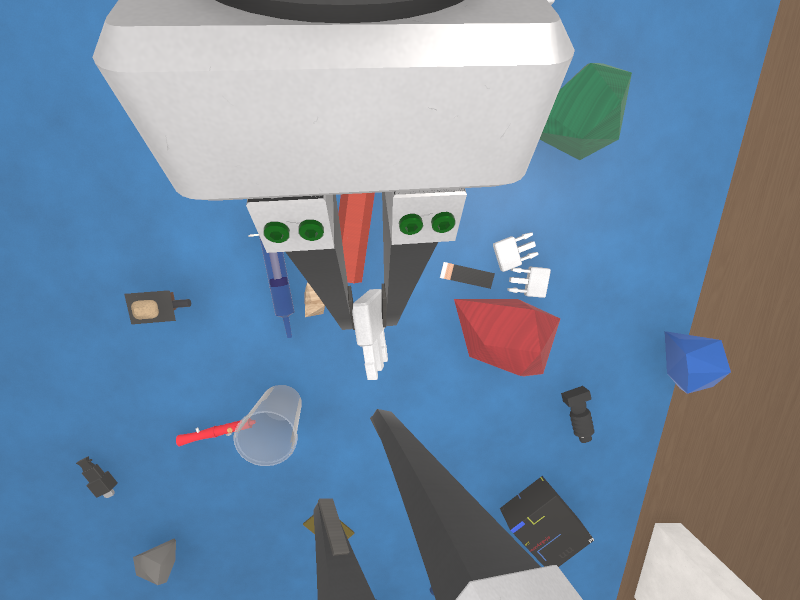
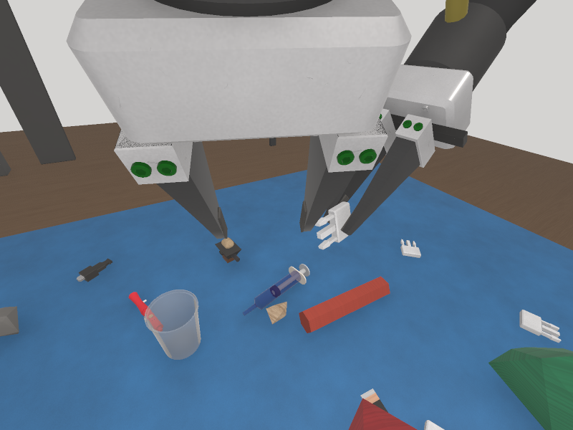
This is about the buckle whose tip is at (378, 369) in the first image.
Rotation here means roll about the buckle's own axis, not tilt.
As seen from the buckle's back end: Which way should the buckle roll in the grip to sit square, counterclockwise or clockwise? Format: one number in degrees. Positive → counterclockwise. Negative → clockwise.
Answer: 18
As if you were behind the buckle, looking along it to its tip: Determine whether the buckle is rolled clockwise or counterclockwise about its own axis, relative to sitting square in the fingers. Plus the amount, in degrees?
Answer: Clockwise, 18 degrees
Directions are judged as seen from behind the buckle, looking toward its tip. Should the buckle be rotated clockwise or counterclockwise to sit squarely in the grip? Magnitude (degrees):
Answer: Counterclockwise, 18 degrees
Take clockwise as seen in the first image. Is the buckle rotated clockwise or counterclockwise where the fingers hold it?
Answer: Clockwise
